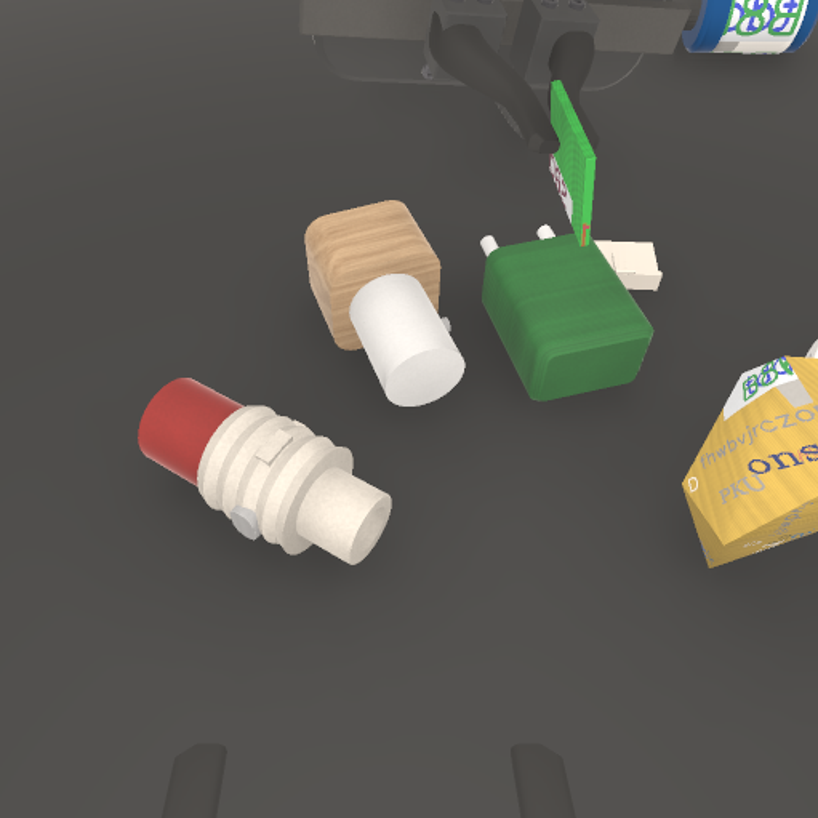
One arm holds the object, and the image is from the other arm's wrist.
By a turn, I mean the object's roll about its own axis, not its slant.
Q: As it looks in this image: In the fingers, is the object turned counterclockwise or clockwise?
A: counterclockwise
